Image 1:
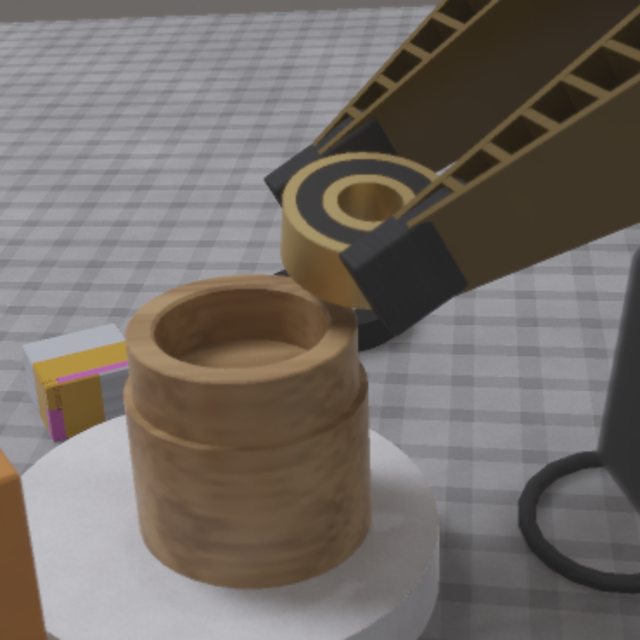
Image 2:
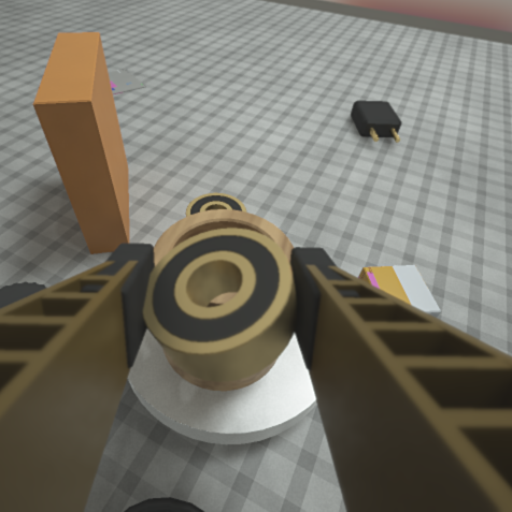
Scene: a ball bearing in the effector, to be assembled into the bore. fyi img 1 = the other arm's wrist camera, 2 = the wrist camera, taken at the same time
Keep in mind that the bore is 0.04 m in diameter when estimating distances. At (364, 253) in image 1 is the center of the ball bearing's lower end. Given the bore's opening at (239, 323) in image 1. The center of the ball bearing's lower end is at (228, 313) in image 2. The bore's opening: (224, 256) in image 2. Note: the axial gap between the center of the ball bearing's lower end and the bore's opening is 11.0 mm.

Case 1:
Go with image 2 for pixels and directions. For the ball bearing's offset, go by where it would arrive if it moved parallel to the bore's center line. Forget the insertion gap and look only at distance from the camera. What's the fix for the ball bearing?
Move it away from the camera.
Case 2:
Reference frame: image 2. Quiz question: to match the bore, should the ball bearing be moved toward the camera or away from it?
Away from it
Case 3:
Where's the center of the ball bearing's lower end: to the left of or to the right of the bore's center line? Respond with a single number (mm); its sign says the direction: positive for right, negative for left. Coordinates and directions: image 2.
+1.8
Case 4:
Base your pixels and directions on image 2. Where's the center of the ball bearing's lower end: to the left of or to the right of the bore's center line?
right
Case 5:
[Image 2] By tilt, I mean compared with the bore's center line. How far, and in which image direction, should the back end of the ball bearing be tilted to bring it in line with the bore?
15.5° to the right
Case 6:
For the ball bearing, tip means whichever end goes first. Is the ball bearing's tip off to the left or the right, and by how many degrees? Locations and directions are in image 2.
The right, 15.5°
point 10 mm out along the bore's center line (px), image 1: (237, 284)
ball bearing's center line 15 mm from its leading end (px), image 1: (370, 201)
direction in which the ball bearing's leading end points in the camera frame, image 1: [0.04, 0.77, 0.64]
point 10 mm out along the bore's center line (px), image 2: (225, 237)
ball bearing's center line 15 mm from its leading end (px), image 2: (214, 282)
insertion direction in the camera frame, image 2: [-0.04, 0.67, 0.74]
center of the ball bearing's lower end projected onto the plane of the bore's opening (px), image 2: (227, 333)
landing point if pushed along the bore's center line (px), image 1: (366, 295)
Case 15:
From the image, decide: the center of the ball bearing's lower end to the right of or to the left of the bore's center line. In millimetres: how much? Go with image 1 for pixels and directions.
right, 29.4 mm
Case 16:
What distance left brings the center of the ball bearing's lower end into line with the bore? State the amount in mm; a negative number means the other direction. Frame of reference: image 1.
+29.4
